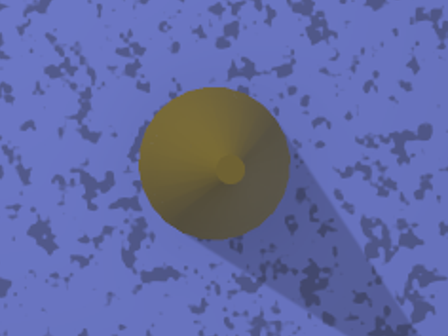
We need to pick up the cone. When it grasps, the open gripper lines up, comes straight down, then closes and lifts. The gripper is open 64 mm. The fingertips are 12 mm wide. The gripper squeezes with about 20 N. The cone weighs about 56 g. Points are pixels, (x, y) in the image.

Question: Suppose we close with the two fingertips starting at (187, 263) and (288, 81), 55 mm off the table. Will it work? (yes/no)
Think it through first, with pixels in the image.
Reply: Way in: clear.
The fingers overlap it by 5 mm from their tips.
Width at the pads: 12 mm
Once gripped, the pads press on it about 25° from head-on.
Weight: about 56 g
Center of mass: (218, 164), 2 mm horizontally from the middle of where it's gripped
The pads can hold that.
Answer: yes
